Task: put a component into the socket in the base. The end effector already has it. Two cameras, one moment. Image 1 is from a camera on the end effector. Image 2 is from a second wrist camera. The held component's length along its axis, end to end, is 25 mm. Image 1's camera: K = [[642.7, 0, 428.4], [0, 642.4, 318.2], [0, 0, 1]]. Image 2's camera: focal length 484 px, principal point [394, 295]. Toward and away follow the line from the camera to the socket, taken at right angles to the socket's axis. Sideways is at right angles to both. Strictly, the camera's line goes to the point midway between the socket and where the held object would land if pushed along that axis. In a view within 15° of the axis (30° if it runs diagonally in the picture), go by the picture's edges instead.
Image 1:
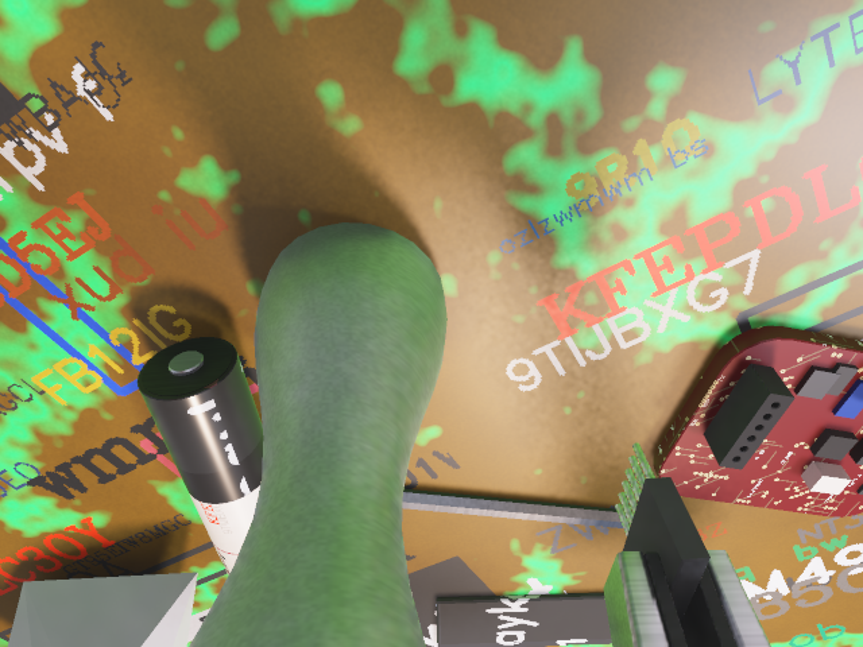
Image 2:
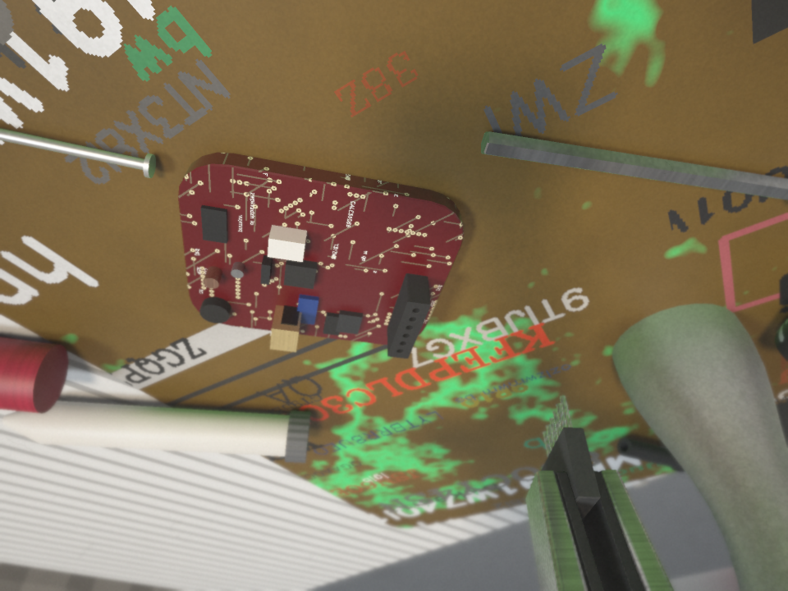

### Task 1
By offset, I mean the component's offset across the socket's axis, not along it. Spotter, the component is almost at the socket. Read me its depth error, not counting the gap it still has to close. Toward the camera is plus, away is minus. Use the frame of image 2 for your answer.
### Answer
-18 mm
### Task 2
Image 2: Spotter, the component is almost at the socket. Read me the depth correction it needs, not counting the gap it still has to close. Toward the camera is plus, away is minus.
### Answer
+18 mm
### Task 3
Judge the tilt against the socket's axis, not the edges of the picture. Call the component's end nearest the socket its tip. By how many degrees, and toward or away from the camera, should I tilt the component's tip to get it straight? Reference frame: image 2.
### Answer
2 degrees, toward the camera.
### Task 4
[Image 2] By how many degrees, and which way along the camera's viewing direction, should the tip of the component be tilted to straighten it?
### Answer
2° toward the camera
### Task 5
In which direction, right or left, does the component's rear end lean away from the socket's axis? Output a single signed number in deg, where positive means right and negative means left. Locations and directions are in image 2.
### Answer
-4
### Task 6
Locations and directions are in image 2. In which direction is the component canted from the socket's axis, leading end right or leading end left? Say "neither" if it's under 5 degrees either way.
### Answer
neither
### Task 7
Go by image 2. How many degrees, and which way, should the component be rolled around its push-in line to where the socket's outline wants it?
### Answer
12° clockwise.
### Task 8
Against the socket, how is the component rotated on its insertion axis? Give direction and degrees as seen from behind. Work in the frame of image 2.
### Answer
Anticlockwise 12°
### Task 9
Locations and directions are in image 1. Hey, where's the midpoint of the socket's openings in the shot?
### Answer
[755, 433]
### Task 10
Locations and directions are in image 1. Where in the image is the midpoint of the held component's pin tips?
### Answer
[626, 476]
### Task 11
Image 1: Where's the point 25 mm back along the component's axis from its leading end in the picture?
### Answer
[679, 599]
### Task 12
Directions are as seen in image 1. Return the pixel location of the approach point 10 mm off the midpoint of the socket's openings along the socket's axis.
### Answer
[775, 467]
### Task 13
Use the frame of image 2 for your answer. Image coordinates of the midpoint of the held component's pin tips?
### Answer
[553, 415]
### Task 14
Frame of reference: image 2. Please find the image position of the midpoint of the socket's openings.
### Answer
[407, 332]
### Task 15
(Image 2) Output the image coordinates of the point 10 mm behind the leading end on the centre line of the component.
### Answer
[561, 452]
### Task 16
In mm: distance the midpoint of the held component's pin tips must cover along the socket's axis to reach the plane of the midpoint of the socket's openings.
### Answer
20 mm
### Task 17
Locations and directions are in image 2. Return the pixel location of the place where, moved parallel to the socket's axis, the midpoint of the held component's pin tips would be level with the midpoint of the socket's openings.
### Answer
[536, 351]
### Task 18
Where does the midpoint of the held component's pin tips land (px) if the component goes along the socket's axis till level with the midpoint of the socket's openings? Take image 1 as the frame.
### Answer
[601, 404]
